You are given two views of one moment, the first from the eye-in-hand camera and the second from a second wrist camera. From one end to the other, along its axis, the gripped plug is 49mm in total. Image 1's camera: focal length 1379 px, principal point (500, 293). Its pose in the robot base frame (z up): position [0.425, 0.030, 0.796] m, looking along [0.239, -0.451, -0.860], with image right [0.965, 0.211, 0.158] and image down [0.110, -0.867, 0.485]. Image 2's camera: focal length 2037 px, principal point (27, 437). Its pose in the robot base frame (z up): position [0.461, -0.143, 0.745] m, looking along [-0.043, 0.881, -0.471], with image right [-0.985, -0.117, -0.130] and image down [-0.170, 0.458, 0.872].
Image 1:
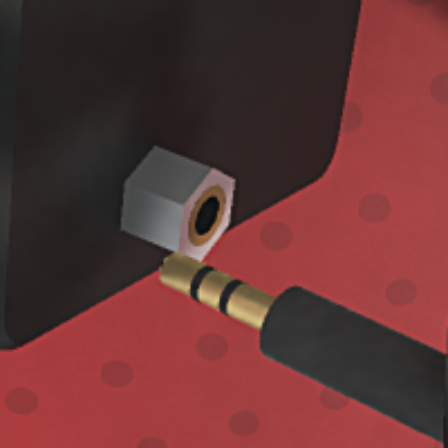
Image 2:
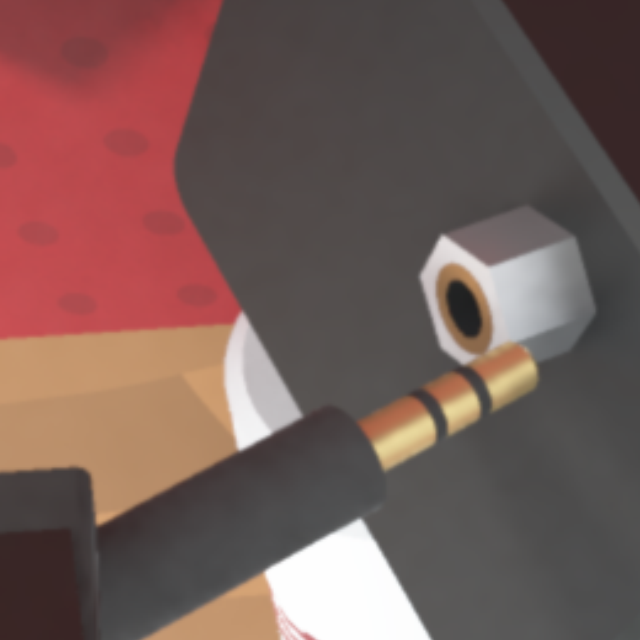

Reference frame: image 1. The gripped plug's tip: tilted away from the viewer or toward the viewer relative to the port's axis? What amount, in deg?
6 deg away
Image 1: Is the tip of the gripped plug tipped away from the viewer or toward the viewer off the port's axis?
away
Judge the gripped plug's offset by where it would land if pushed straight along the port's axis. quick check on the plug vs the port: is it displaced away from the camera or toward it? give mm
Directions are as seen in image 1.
toward the camera, 3.7 mm
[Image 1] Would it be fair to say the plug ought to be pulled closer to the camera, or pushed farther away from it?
pushed
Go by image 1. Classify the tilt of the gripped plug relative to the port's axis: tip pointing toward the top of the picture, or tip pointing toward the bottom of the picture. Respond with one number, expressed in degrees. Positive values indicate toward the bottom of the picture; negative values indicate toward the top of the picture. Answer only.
-2
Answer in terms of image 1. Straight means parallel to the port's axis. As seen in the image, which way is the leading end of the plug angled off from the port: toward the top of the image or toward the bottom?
top
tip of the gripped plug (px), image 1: (168, 266)
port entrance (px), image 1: (206, 215)
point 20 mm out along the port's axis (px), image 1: (384, 286)
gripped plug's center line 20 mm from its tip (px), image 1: (336, 347)
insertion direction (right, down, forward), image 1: [-0.90, -0.35, 0.26]
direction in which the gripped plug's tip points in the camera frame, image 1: [-0.85, -0.37, 0.37]
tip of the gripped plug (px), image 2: (524, 362)
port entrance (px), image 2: (464, 308)
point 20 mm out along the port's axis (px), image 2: (200, 405)
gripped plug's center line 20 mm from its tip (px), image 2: (271, 500)
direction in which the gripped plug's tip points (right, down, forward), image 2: [0.85, -0.43, 0.31]
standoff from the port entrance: 0.3 mm
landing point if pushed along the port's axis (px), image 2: (528, 361)
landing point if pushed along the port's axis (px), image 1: (166, 265)
